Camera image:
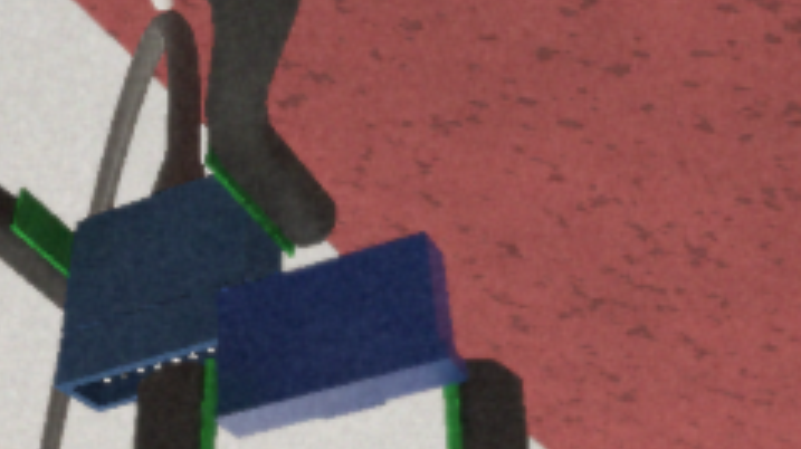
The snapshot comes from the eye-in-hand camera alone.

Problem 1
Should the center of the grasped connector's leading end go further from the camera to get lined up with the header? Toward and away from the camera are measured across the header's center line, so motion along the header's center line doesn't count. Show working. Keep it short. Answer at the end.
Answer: Leading end at (328,270), header at (165,374)
Gap along the axis ≈ 0.8 mm
Pushed straight in, it lands at (328,264)
Its miss has a component of 115.5 px nearer to the camera
Scale that way ≈ 4.47 px/mm
Offset = 115.5 / 4.47 = 25.8 mm
Answer: Yes
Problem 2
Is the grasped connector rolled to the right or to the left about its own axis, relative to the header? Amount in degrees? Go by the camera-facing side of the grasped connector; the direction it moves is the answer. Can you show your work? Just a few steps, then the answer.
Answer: Across its leading end, its midline runs from (228,299) to (434,240)
Matched to the header, that would run from (233,303) to (429,235)
So it's rolled about 5° to the right
Answer: 5° right
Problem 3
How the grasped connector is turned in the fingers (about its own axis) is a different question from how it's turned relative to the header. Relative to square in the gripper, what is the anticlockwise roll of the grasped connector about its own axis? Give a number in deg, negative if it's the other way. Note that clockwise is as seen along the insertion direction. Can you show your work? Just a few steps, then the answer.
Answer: Across its leading end, its midline runs from (228,299) to (434,240)
Square in the fingers, that would run from (214,277) to (441,263)
So it's rolled about 24° anticlockwise
Answer: 24
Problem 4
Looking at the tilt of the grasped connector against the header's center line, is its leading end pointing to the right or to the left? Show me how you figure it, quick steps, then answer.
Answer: Leading end at (328,270)
10 mm back along its center line: (335,359)
If it were straight, that would be at (328,358)
The difference has a component of 6.5 px to the right
At about 10.28 px/mm, that's 6.5 / 10.28 = 0.6 mm
Its tail end leans asin(0.6 / 10) = 3° that way, so its leading end points to the left
Answer: Left
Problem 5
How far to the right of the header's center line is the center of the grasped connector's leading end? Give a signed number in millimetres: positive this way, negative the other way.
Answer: 17.1
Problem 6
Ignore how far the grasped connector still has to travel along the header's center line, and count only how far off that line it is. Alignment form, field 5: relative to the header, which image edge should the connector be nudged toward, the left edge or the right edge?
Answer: Left edge
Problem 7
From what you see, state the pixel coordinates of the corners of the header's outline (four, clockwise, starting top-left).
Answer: (69,388), (237,340), (264,360), (99,406)
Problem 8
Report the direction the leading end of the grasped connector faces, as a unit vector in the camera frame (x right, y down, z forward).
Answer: [-0.08, -0.82, 0.56]
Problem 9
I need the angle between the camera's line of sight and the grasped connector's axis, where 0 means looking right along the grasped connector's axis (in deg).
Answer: 60
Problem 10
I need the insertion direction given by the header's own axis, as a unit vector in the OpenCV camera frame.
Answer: [-0.02, -0.81, 0.58]
